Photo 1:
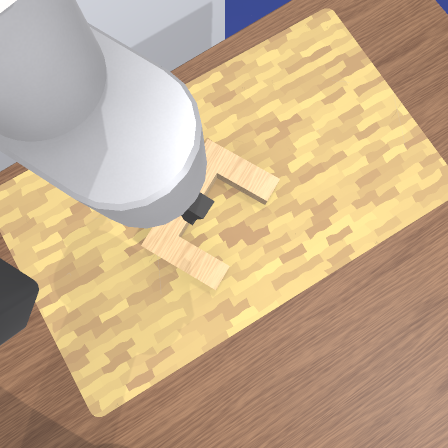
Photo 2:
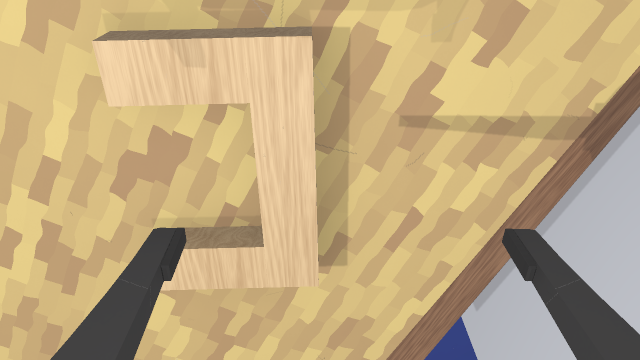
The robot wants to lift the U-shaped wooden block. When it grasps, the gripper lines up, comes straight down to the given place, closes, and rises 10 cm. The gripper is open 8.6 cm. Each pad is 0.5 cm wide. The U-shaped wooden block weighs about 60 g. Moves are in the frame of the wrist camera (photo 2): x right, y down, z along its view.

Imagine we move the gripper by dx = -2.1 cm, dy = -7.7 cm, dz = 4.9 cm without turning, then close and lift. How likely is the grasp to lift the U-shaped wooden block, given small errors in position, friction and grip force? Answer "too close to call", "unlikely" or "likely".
unlikely

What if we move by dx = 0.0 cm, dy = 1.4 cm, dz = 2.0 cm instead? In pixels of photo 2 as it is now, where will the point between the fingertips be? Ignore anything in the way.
(342, 270)

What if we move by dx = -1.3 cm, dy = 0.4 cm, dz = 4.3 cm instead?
(303, 230)
